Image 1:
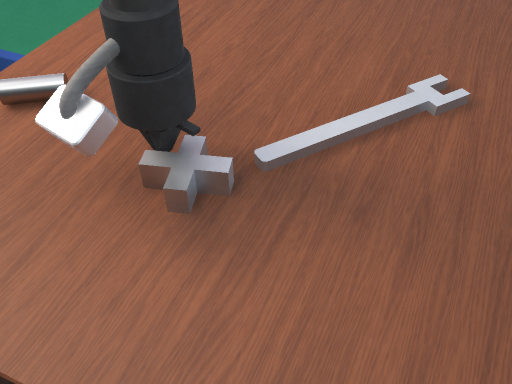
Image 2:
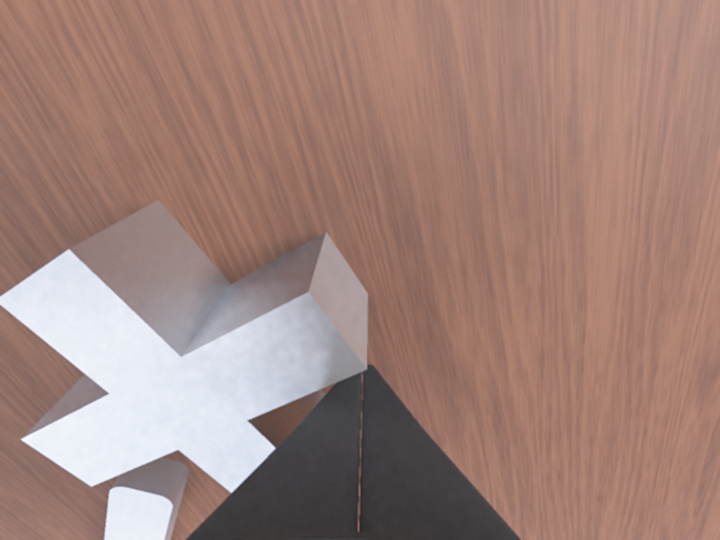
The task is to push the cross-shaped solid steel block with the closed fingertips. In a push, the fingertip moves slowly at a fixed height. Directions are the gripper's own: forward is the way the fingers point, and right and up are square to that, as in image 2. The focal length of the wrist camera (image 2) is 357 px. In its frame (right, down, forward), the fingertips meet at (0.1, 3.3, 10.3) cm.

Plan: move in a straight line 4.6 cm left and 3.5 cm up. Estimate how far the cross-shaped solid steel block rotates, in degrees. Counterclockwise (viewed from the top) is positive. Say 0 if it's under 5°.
47

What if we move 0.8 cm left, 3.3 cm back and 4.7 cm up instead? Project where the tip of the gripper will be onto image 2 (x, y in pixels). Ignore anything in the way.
(312, 307)
